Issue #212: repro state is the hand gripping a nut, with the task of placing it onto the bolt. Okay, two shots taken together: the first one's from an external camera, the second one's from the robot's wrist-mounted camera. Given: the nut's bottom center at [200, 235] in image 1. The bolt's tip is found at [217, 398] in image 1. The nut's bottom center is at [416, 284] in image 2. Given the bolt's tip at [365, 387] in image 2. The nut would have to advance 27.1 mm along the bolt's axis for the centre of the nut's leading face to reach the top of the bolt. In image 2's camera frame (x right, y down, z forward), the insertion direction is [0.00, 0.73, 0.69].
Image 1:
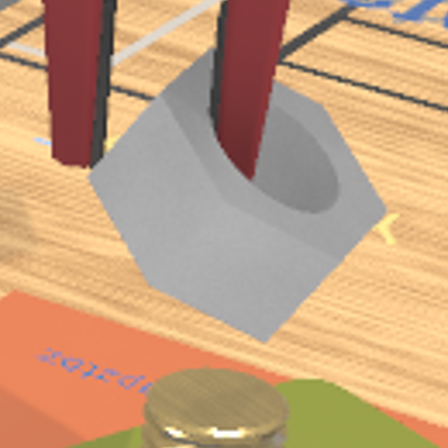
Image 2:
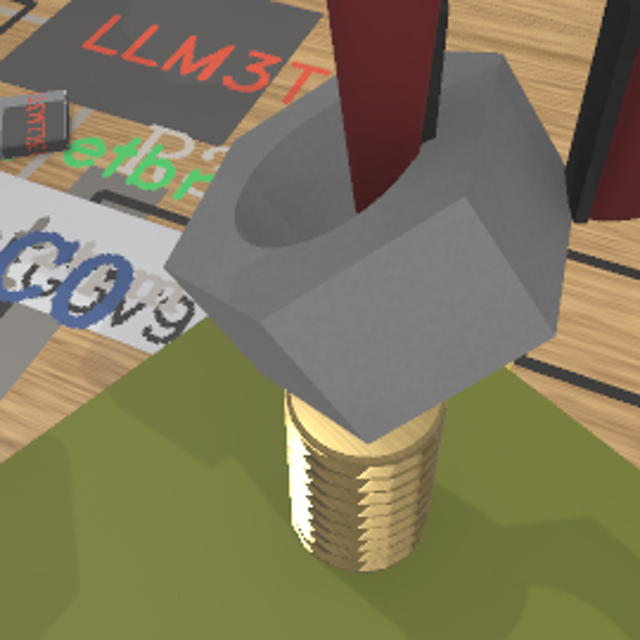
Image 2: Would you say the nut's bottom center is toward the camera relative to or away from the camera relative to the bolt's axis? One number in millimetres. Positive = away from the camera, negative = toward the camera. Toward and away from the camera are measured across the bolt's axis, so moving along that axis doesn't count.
-2.5
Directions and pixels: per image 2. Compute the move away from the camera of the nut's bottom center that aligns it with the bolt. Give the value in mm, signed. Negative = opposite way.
2.5
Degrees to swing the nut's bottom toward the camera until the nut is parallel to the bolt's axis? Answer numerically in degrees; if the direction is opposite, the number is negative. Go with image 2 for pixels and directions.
-6.2
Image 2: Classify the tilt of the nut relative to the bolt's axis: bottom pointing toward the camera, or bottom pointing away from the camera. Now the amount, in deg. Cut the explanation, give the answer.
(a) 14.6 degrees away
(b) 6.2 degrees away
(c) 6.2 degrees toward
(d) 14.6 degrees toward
c
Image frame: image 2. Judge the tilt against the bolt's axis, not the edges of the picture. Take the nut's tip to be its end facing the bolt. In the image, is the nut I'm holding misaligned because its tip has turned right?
Yes
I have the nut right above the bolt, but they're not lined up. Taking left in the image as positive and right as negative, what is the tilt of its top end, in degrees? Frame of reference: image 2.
32.3°
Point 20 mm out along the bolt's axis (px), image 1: [228, 287]
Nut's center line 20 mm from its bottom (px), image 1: [274, 154]
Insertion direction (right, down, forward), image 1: [-0.08, 0.91, 0.42]
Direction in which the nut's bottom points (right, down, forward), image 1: [-0.58, 0.64, 0.51]
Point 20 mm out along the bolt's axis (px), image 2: [370, 300]
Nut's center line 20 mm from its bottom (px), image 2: [329, 165]
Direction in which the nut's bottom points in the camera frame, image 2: [0.52, 0.71, 0.47]
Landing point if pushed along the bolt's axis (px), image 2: [404, 406]
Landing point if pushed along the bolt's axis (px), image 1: [186, 386]
